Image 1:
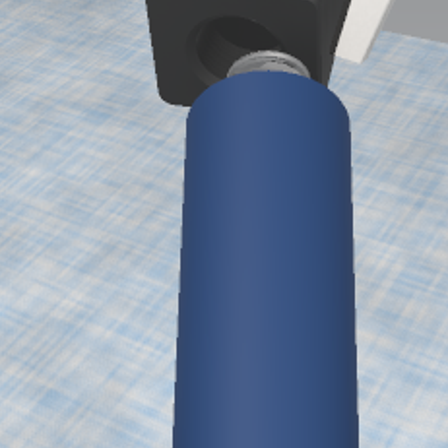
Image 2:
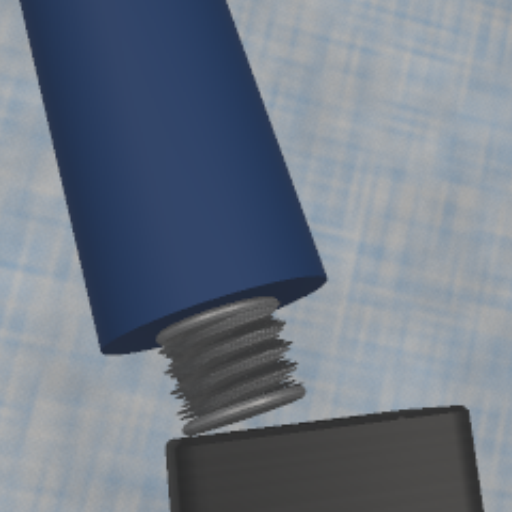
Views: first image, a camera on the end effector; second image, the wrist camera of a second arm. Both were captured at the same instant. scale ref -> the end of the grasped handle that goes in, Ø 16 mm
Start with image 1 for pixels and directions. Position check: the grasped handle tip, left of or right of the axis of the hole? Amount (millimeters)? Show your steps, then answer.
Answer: Leading end at (268, 80), hole at (236, 57)
Gap along the axis ≈ 1.6 mm
Pushed straight in, it lands at (270, 74)
Its miss has a component of 37.1 px right
Scale that way ≈ 5.44 px/mm
Offset = 37.1 / 5.44 = 6.8 mm
=> Right, 6.8 mm

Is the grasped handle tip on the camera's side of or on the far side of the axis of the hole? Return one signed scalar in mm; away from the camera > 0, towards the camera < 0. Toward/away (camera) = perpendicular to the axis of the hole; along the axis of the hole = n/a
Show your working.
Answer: Image 1: leading end at (268, 80), hole at (236, 57)
Image 2: leading end at (246, 416), hole at (302, 423)
Let g be the gap along the axis, d the offset away from image 1's camera, and s the offset to the right in image 1
s ≈ 6.8 mm
In image 1 it looks 2.0 mm out along the axis: 0.66 g + 0.75 d - 0.02 s = 2.0
In image 2 it looks 1.6 mm out along the axis: 1.0 g + 0.01 d = 1.6
Solving: g = 1.6 mm, d = 1.5 mm
=> 1.5

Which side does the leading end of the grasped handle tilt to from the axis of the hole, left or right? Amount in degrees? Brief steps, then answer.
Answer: Leading end at (268, 80)
50 mm back along its center line: (266, 316)
If it were straight, that would be at (200, 297)
The difference has a component of 68.5 px right
At about 6.78 px/mm, that's 68.5 / 6.78 = 10.1 mm
Its rear end leans asin(10.1 / 50) = 12° that way, so its leading end points left
=> Left, 12°

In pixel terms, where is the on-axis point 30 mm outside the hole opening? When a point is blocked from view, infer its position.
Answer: (195, 172)

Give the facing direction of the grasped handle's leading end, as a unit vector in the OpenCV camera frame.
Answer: [0.04, -0.69, 0.73]

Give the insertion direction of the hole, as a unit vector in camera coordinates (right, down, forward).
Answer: [0.23, -0.63, 0.74]

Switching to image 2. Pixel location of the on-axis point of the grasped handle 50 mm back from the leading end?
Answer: (134, 40)

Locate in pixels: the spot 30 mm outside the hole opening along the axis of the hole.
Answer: (275, 172)

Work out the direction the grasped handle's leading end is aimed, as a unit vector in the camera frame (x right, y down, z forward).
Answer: [0.31, 0.90, -0.29]

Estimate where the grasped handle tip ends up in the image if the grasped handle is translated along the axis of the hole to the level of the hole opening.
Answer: (247, 430)

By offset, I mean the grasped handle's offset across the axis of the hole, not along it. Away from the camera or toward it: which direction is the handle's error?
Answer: Away from the camera.

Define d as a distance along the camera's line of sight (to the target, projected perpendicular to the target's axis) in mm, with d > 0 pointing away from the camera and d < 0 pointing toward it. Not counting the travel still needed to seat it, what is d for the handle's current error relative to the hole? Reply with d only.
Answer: 2.5

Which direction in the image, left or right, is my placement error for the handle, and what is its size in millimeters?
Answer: Left, 6.5 mm
